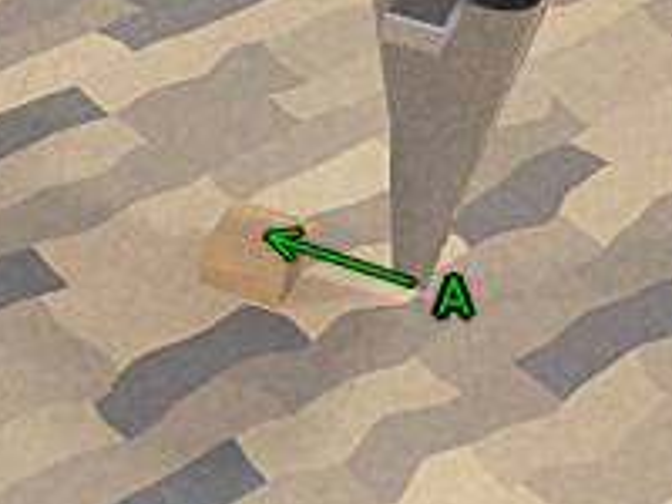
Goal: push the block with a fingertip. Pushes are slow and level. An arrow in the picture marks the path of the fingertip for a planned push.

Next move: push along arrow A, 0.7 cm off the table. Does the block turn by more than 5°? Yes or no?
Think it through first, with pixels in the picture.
The push goes from (410, 282) to (269, 236).
In the picture, it goes mostly left.
The center of mass is at (256, 252). Projected to the push's height, it's at (257, 248).
The push's line passes above the center of mass.
Pushing left, above the center of mass, turns it counterclockwise.
Answer: Yes
